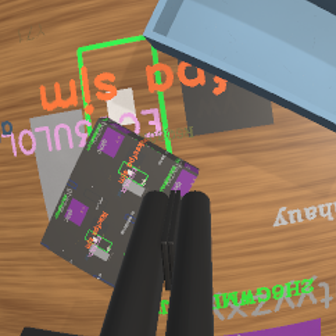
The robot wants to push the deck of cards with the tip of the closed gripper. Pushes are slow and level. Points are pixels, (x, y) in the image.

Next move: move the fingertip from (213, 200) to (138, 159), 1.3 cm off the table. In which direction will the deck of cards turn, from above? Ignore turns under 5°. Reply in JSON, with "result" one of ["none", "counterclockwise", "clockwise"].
{"result": "counterclockwise"}

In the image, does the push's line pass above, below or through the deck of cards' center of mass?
Above it

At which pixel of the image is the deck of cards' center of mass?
(115, 208)

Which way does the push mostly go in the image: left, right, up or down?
left
